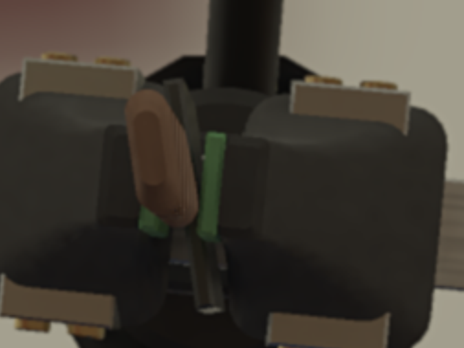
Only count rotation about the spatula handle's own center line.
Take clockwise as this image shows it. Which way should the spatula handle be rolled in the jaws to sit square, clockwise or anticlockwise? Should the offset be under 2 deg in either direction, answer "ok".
Clockwise
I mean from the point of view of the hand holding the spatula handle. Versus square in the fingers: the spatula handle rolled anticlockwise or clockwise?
Clockwise
